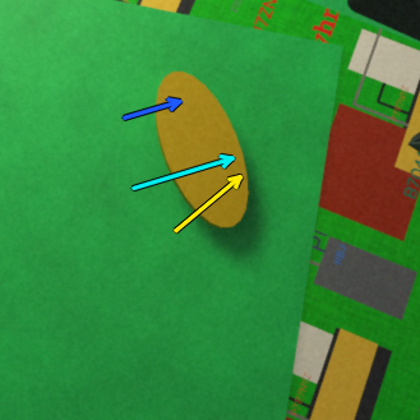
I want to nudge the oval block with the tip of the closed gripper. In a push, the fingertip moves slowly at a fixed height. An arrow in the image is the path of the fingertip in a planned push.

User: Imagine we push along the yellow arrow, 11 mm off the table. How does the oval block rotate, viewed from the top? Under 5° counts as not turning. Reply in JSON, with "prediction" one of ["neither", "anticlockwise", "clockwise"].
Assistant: {"prediction": "anticlockwise"}
